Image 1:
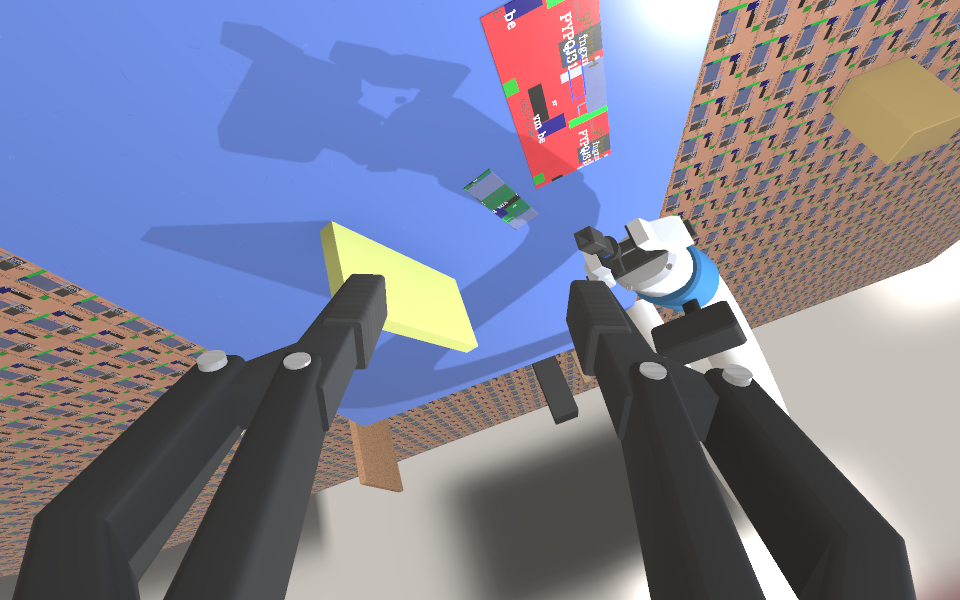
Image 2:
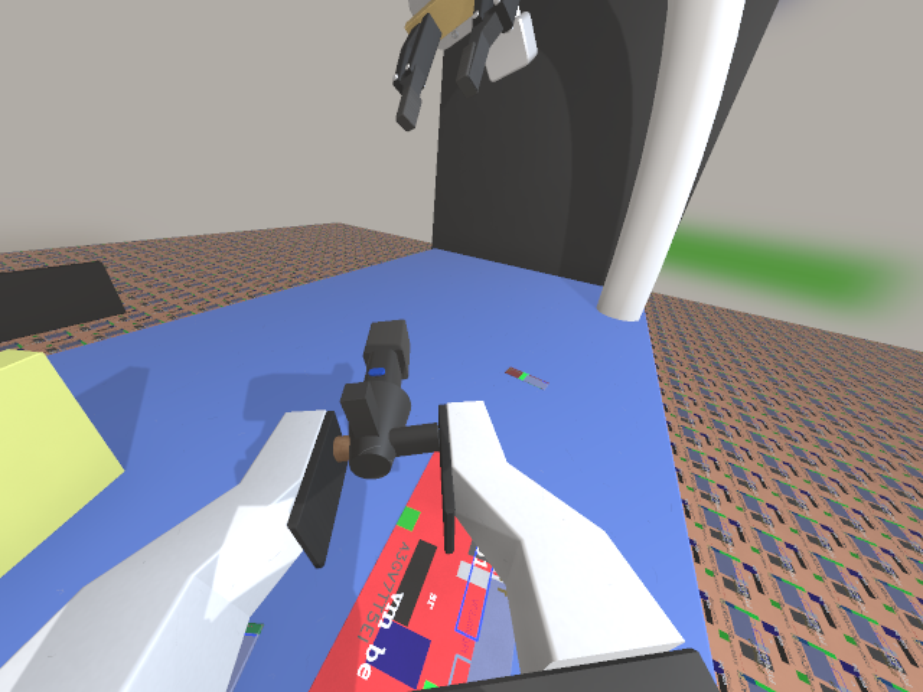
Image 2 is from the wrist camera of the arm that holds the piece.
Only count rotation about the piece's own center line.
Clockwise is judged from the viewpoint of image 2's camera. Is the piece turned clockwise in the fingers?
no
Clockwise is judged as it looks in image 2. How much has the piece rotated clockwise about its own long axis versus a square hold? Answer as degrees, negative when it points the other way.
-5
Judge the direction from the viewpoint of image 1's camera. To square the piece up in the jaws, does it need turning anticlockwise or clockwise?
anticlockwise
